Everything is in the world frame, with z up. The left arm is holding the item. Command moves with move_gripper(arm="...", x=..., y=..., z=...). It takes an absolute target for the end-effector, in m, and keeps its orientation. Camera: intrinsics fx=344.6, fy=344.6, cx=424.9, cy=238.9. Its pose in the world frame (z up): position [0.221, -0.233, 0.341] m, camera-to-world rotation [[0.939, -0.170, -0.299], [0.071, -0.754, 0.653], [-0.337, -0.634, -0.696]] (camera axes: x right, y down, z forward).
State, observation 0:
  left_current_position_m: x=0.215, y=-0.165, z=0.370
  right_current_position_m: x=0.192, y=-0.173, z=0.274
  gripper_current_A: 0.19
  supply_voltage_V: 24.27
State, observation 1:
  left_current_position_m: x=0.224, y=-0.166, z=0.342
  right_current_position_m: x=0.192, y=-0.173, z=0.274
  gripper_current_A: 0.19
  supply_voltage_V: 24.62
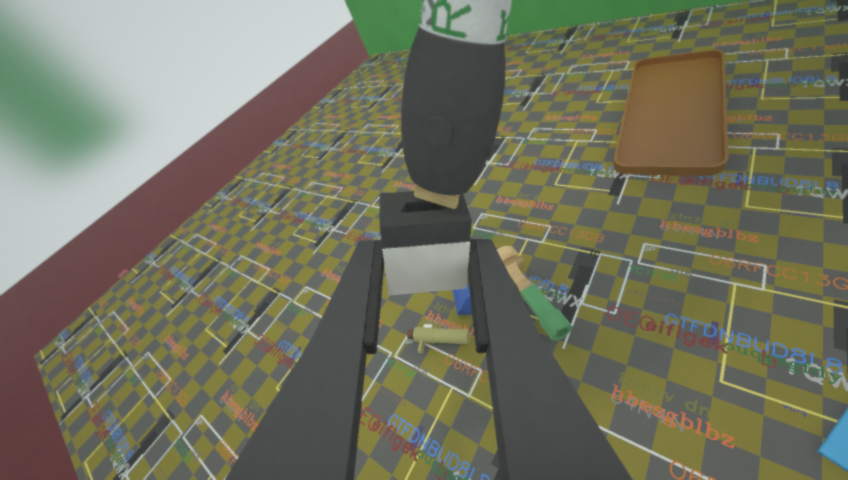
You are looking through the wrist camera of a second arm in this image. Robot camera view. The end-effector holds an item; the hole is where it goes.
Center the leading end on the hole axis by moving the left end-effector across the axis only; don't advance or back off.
move_gripper(arm="left", x=0.221, y=-0.168, z=0.343)
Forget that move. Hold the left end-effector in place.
move_gripper(arm="left", x=0.224, y=-0.166, z=0.342)
